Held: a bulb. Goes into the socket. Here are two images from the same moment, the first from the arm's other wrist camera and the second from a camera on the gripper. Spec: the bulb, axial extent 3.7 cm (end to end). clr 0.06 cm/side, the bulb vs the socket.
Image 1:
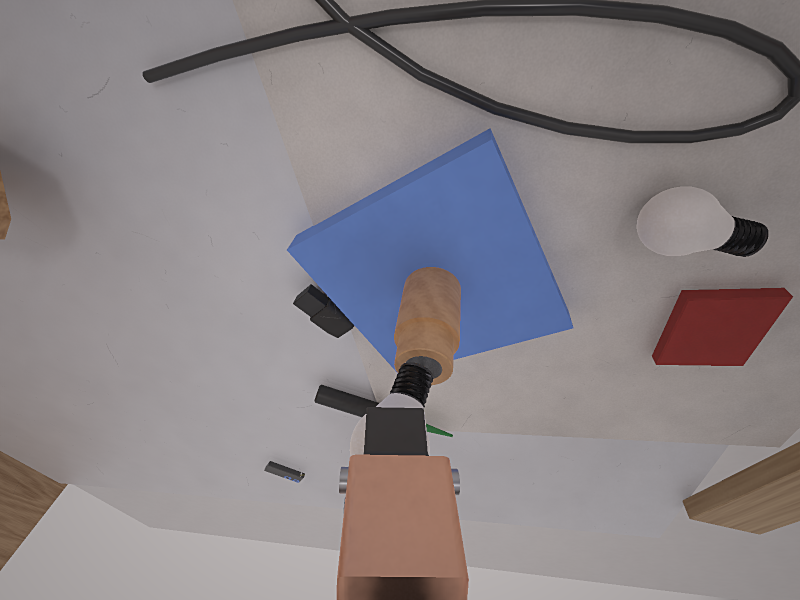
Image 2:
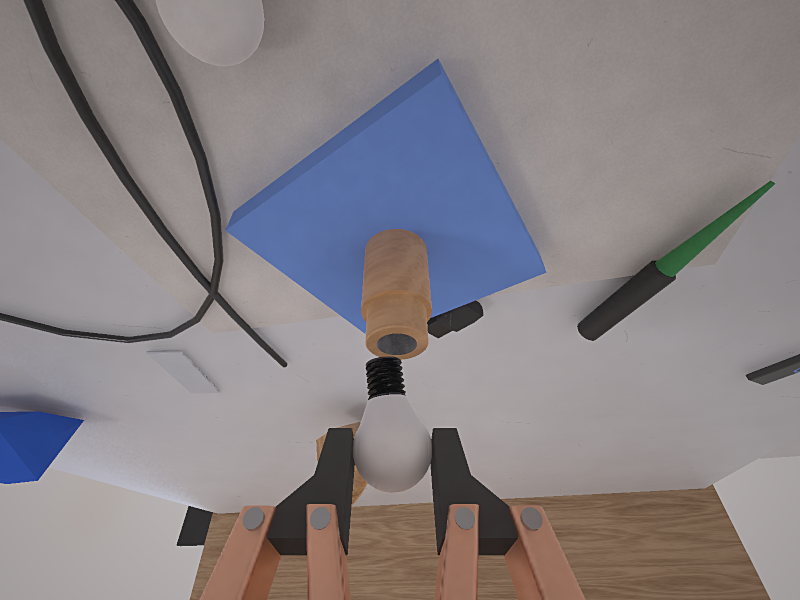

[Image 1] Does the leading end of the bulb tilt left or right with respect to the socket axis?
right

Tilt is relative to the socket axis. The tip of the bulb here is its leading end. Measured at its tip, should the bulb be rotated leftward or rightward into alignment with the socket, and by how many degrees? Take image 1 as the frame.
Leftward, 11°

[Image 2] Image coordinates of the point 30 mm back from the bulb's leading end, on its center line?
(394, 463)

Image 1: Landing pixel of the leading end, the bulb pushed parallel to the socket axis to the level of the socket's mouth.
(418, 359)

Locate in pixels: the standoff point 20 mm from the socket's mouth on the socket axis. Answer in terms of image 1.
(417, 419)

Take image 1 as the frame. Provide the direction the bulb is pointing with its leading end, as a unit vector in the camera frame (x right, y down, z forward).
[0.34, -0.71, 0.62]

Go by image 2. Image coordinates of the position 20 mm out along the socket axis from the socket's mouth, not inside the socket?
(397, 403)

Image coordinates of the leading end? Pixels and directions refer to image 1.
(416, 372)

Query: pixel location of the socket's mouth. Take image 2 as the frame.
(396, 344)

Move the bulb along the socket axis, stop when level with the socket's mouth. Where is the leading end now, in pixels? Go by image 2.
(383, 348)

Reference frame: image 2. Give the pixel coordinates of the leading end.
(383, 362)

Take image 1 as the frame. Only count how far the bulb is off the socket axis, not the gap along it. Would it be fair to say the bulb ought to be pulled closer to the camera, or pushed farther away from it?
pushed

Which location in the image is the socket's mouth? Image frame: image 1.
(423, 368)

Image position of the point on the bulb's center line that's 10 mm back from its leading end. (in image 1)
(407, 398)

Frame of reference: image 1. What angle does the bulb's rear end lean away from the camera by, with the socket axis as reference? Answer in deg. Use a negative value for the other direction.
6

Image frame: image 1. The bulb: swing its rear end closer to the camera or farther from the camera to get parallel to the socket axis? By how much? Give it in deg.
closer, 6°

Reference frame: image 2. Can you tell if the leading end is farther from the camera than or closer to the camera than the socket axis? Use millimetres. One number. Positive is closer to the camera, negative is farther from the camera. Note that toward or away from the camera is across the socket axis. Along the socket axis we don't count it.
-2.0

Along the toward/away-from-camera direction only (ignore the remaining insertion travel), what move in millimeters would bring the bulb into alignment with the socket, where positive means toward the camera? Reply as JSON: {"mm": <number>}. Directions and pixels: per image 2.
{"mm": 2.0}
